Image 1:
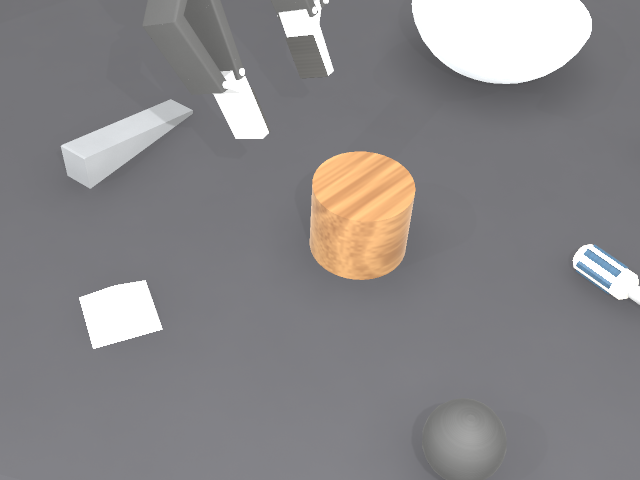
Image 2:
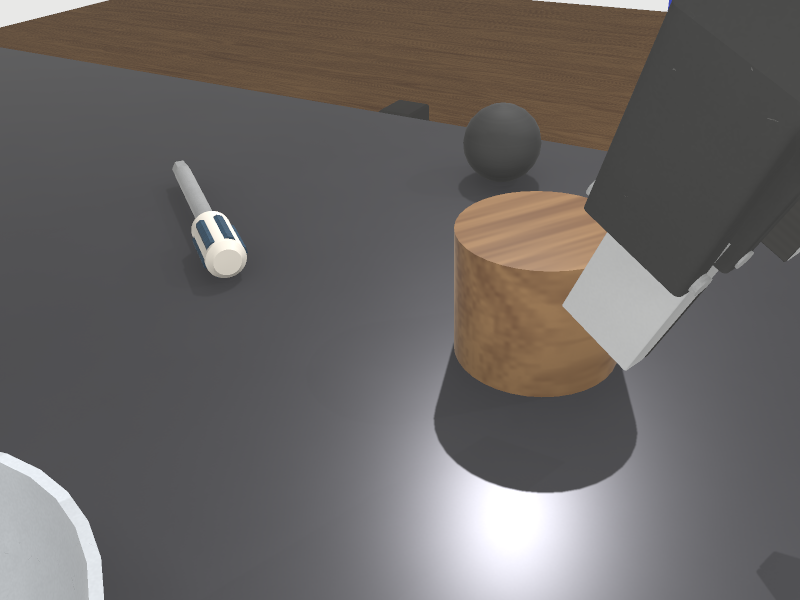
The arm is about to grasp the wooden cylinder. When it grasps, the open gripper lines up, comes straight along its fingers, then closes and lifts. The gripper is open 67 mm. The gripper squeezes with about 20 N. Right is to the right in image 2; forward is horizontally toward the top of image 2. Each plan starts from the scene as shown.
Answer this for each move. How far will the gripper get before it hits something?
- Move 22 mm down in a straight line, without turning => All the way
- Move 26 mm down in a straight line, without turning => All the way
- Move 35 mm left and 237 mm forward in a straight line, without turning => All the way
